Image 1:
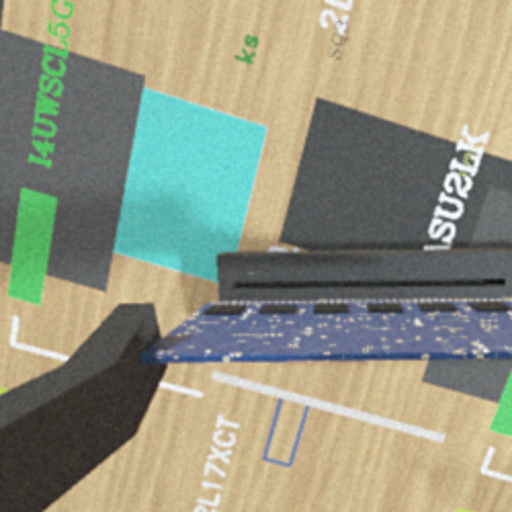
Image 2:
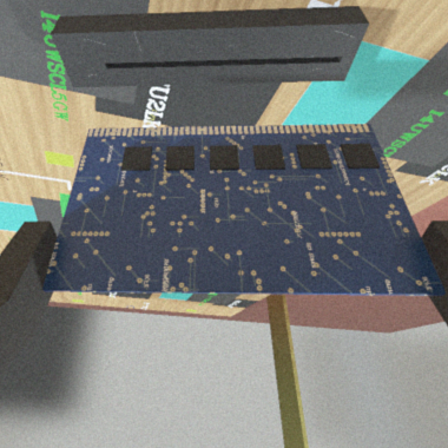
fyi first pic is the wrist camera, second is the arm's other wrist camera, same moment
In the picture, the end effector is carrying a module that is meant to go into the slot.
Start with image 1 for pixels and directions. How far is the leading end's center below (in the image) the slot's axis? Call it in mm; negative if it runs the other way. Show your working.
Leading end at (375, 302), slot at (369, 283)
Gap along the axis ≈ 37.2 mm
Pushed straight in, it lands at (368, 283)
Its miss has a component of 0.5 px toward the top of the picture
Scale that way ≈ 2.78 px/mm
Offset = 0.5 / 2.78 = 0.2 mm
Final answer: -0.2

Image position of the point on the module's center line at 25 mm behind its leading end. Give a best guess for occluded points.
(381, 321)

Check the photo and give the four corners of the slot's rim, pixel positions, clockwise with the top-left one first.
(236, 281), (501, 278), (501, 286), (236, 289)

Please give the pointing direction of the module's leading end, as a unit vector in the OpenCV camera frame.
[-0.01, -0.27, 0.96]

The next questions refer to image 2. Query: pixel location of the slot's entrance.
(221, 62)

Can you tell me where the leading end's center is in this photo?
(226, 127)

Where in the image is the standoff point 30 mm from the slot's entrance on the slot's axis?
(224, 112)

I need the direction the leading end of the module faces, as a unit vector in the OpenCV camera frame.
[0.02, -0.81, 0.58]

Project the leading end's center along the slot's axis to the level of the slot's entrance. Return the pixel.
(222, 63)

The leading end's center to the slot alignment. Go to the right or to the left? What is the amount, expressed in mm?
0.3 mm left
